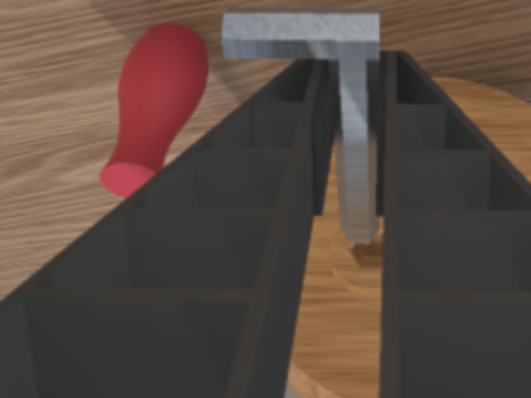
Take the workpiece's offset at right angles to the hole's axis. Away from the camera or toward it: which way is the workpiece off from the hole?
toward
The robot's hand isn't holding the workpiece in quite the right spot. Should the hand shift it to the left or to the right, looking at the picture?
It should shift it to the right.
